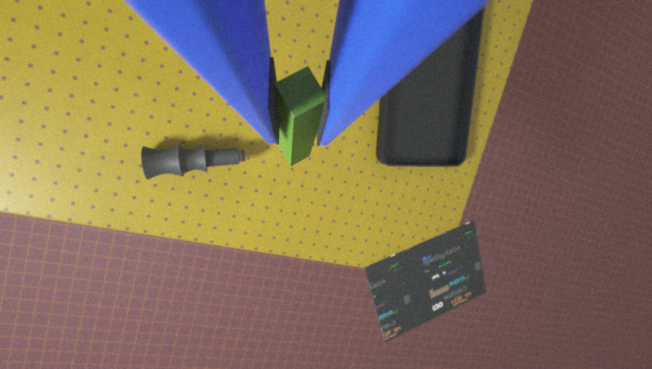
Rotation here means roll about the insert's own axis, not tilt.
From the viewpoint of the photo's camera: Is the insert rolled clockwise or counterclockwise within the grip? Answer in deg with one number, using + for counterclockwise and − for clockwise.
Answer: 32
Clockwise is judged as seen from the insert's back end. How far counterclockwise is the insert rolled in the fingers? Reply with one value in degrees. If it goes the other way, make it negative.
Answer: 32
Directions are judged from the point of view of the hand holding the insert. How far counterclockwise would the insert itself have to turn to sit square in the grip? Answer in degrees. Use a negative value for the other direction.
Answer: -32
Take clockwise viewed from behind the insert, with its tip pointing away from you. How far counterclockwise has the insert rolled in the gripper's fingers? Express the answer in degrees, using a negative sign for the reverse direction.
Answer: 32
